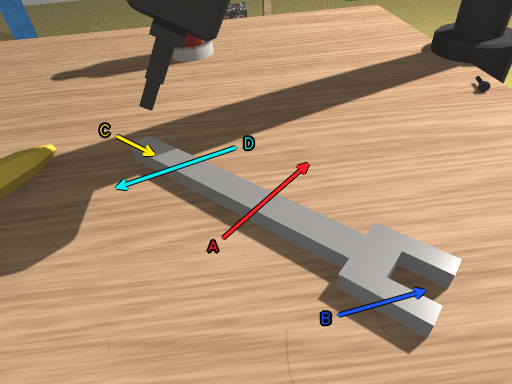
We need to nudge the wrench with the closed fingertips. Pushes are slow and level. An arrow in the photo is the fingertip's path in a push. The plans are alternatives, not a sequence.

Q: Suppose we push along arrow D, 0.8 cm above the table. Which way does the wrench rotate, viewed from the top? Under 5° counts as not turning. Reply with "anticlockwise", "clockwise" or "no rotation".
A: anticlockwise

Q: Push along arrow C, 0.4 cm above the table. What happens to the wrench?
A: It slides along with almost no turn.
